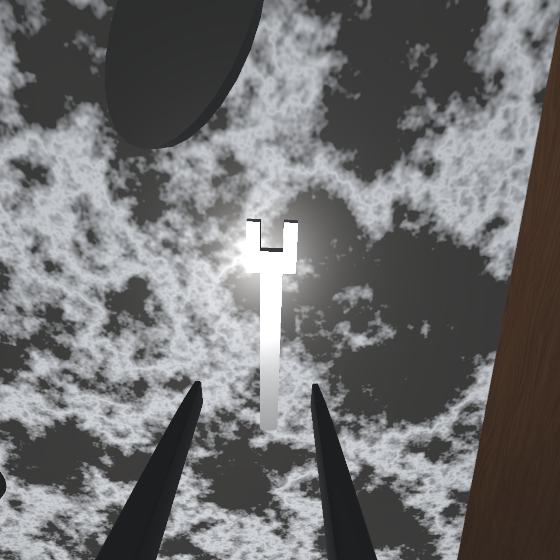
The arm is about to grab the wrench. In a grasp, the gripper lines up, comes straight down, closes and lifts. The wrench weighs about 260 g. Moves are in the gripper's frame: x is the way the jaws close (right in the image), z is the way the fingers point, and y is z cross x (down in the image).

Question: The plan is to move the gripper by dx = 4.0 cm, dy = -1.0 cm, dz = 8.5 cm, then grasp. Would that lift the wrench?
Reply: No.

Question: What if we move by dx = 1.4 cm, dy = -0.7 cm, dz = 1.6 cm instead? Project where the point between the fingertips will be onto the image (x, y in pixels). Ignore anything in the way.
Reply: (282, 363)

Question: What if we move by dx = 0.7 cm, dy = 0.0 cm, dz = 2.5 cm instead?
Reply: (271, 363)
